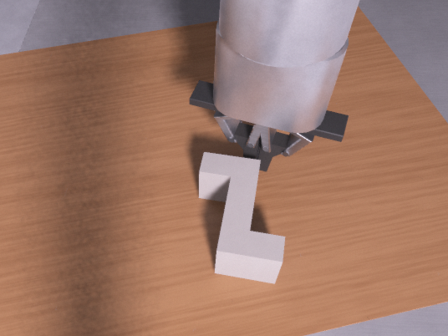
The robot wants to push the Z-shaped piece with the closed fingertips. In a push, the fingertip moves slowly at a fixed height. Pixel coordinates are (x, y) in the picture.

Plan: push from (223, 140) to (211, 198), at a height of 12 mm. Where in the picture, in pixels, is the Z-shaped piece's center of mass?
(238, 215)

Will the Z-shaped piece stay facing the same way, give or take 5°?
No.
